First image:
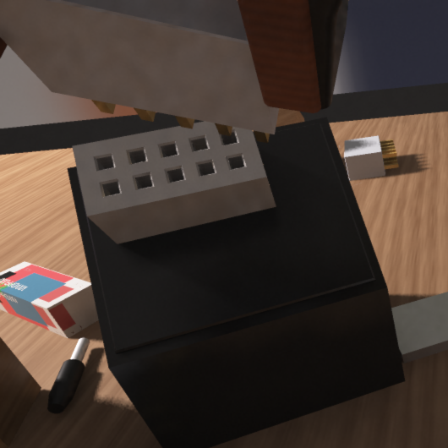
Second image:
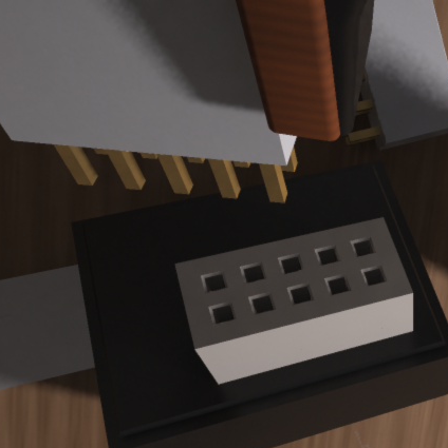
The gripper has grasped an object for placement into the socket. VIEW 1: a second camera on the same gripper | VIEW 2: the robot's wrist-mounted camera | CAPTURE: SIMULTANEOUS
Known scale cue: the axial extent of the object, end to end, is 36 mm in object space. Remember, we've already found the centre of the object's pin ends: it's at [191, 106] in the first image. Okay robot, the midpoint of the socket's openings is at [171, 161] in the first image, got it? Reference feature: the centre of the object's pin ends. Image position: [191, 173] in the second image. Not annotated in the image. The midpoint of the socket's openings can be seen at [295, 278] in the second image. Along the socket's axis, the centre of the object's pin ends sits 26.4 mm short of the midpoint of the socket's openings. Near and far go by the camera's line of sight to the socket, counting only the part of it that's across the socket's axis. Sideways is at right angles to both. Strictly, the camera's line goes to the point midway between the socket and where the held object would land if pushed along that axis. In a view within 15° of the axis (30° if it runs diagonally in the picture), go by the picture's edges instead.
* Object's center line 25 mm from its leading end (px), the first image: [147, 20]
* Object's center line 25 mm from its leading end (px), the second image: [128, 22]
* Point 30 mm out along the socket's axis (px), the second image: [265, 174]
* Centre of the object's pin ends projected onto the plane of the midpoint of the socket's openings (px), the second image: [231, 265]
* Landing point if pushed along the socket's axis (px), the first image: [222, 174]
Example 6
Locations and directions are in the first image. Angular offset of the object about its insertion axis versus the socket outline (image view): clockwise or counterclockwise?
clockwise
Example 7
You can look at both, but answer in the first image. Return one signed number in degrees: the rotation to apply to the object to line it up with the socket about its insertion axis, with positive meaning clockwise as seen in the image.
-24.9
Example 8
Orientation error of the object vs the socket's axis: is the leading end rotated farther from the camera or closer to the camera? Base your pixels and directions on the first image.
Farther
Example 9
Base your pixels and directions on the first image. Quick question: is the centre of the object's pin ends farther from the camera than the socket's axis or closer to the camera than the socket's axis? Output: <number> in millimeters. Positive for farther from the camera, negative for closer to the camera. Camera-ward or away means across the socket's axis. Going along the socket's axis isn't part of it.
-9.2
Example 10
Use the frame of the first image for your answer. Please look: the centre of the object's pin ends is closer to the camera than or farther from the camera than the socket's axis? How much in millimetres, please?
Closer, 9.2 mm
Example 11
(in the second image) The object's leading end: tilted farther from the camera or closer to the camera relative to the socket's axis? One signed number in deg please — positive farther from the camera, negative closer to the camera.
-7.4
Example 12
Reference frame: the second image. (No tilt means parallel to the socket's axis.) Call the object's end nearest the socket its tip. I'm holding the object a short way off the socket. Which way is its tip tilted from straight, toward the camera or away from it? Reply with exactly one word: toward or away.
toward
